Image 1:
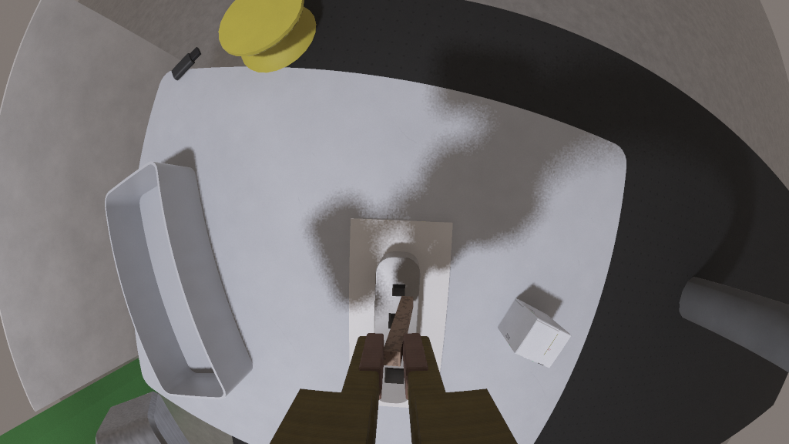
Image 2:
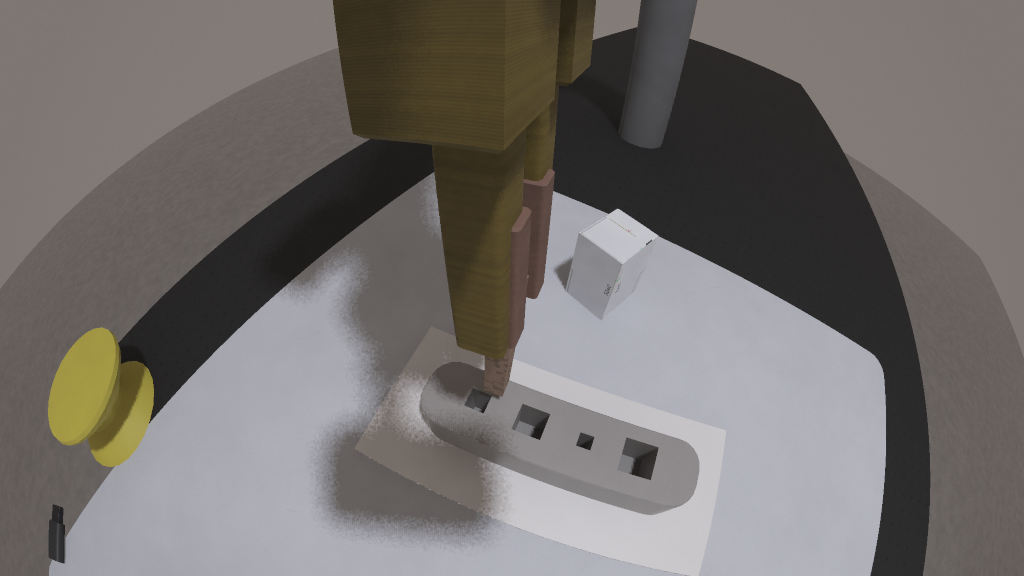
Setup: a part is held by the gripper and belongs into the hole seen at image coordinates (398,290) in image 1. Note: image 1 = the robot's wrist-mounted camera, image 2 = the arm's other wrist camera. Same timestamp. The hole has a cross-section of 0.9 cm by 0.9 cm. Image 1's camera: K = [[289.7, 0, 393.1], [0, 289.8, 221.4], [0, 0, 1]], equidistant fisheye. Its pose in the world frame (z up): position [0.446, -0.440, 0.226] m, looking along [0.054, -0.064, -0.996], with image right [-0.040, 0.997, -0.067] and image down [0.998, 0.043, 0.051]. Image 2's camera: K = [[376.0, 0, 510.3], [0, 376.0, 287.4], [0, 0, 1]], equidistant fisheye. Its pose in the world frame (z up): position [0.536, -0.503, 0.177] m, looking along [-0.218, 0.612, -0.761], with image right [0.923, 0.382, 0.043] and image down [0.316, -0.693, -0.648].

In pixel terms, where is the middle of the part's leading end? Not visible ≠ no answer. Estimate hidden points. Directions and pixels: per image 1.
(407,301)
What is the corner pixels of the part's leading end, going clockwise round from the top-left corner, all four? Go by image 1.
(401,296), (413,296), (413,307), (401,306)
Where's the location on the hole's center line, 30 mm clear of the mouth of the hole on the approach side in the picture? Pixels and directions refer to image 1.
(396,304)
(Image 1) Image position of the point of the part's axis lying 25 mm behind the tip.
(403,316)
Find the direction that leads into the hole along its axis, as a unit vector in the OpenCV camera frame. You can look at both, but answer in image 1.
[0.07, -0.05, 1.00]
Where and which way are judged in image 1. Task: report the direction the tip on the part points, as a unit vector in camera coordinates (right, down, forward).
[0.14, -0.11, 0.98]
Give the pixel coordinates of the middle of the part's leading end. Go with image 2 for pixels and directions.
(496,384)
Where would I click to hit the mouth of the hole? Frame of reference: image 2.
(478,400)
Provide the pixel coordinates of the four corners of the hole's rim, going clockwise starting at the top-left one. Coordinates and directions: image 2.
(473,388), (492,395), (483,413), (464,405)
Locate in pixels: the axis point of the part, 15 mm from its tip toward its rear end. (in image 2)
(498,371)
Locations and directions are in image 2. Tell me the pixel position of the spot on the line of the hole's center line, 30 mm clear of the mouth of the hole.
(475,367)
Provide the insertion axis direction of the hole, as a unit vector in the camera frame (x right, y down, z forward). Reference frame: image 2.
[-0.04, 0.65, 0.76]
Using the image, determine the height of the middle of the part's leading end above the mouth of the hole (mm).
8
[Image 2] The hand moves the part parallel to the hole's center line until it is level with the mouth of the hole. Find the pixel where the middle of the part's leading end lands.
(496,392)
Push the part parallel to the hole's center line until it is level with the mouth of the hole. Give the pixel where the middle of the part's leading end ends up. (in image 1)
(407,298)
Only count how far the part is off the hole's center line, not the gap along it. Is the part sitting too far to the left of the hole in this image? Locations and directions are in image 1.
No
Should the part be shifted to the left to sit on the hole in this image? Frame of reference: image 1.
Yes
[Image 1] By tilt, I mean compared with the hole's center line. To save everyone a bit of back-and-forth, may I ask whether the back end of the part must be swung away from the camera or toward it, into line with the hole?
Toward
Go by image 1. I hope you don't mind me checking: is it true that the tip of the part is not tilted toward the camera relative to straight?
No
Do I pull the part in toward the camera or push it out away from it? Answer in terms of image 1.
Pull it in toward the camera, 5 mm.
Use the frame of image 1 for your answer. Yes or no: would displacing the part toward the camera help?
Yes
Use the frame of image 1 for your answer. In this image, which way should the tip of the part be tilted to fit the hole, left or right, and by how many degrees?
Left, 4 degrees
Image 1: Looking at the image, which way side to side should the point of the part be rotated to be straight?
Left
